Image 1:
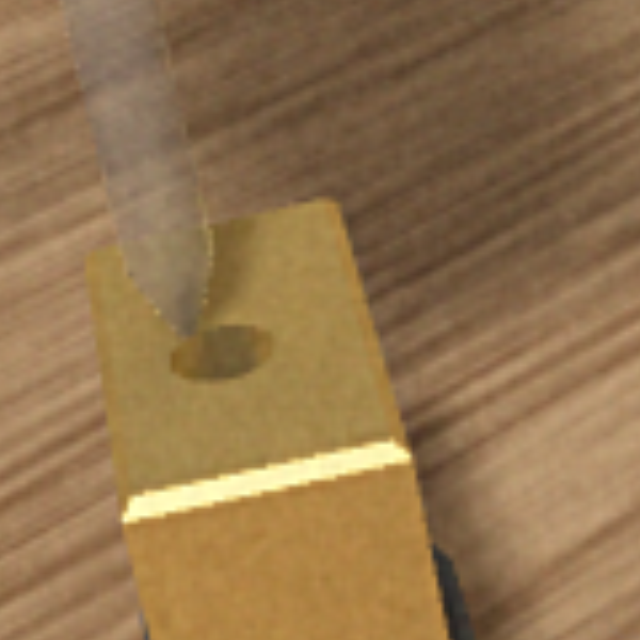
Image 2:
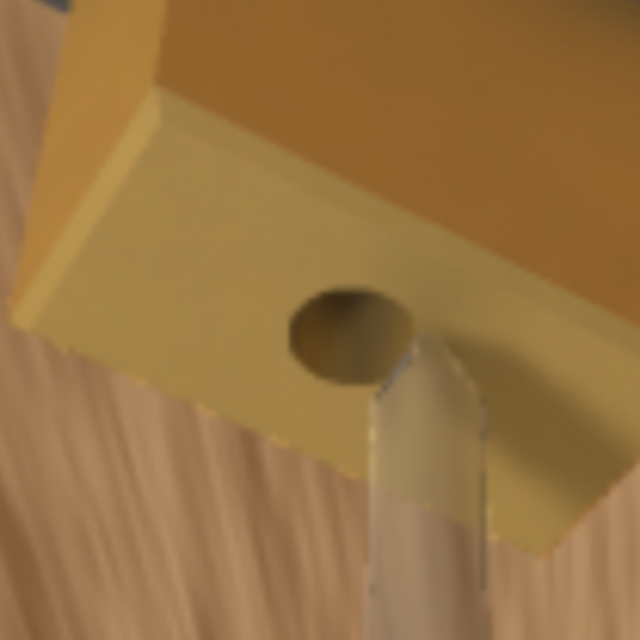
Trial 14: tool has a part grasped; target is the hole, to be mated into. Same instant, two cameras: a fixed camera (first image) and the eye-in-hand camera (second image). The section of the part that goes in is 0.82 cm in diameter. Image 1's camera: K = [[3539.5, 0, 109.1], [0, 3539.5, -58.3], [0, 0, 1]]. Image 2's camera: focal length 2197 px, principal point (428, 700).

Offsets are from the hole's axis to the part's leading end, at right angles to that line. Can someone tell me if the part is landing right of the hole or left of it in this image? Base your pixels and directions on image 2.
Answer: It's landing right of it.

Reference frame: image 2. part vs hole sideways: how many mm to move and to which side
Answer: 6 mm, left
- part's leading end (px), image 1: (187, 331)
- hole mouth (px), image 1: (222, 353)
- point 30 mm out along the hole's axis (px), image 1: (155, 55)
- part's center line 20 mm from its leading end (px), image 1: (140, 137)
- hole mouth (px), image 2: (353, 338)
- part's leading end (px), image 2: (428, 342)
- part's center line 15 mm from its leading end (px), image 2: (428, 492)
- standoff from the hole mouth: 0 mm
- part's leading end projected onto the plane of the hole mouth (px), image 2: (428, 341)
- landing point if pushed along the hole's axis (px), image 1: (187, 333)
